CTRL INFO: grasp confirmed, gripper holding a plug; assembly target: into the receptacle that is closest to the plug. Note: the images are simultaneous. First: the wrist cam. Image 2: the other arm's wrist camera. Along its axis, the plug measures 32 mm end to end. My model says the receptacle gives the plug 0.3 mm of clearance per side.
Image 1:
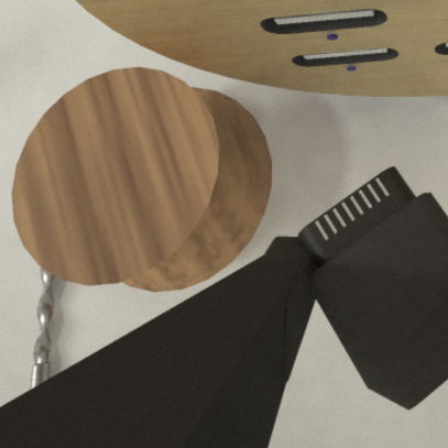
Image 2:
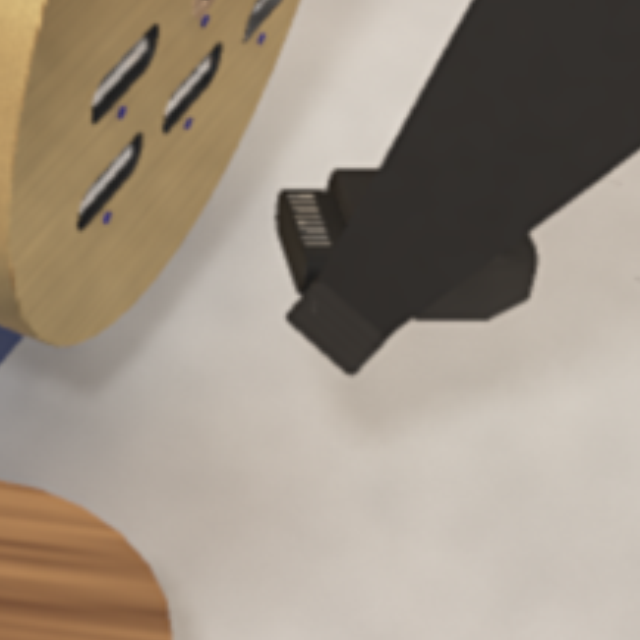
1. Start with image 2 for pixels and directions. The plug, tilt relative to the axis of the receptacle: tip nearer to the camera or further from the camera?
Nearer
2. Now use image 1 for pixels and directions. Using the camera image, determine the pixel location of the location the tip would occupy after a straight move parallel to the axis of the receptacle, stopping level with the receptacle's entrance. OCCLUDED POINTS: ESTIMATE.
(344, 55)
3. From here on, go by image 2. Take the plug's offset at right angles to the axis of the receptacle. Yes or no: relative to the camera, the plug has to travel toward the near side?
No
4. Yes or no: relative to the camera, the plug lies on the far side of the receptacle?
No
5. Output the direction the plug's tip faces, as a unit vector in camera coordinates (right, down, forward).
[-1.00, -0.02, -0.02]
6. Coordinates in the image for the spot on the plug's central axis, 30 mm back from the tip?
(503, 245)
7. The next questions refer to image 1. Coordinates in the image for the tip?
(347, 200)
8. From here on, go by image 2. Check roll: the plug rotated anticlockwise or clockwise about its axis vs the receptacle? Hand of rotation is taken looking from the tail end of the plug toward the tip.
Clockwise
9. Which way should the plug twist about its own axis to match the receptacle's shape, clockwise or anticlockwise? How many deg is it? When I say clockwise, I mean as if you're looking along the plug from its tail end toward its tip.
Anticlockwise, 6°
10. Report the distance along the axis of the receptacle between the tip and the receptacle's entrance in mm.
27.4 mm
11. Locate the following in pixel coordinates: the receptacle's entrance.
(111, 181)
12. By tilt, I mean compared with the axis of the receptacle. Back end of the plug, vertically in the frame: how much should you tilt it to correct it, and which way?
19°, down
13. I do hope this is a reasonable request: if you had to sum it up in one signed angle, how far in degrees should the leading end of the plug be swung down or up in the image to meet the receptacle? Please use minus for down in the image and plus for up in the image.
+19°
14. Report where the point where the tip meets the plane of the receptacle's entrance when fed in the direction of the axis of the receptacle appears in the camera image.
(111, 175)
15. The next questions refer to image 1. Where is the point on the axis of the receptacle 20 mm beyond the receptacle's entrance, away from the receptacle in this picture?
(347, 159)
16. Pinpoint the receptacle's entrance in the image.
(345, 57)
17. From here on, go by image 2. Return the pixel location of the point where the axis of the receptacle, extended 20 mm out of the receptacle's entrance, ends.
(239, 228)
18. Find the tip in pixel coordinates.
(289, 241)
